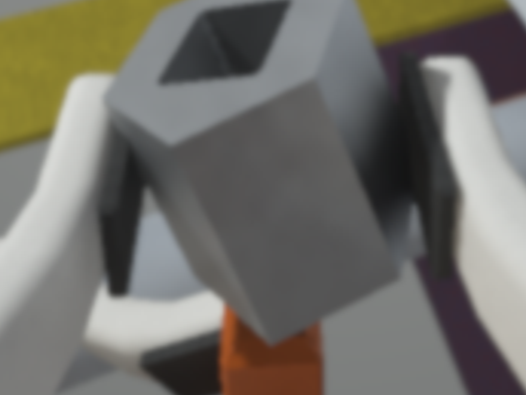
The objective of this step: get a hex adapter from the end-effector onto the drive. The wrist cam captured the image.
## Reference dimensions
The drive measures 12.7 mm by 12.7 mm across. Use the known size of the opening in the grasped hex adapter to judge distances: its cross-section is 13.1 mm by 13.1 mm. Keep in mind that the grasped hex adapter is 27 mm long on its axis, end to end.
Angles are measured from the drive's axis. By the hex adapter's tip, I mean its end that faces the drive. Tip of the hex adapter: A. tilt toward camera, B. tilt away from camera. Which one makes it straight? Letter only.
B
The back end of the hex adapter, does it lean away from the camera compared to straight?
Yes
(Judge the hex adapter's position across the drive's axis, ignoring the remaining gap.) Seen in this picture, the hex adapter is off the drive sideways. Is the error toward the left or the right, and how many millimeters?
Toward the right, 5.2 mm
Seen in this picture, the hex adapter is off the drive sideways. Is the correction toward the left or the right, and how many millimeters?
Toward the left, 5.2 mm
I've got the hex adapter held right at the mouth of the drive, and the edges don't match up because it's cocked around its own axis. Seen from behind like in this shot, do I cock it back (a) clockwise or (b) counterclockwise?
b
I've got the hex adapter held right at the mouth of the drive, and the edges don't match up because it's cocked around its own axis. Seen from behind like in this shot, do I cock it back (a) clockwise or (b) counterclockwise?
b
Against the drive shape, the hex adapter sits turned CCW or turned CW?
CW
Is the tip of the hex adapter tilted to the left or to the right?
The tip is tilted to the right.
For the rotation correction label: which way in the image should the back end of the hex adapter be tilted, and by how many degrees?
Right, 19°
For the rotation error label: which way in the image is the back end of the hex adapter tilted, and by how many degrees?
Left, 19°
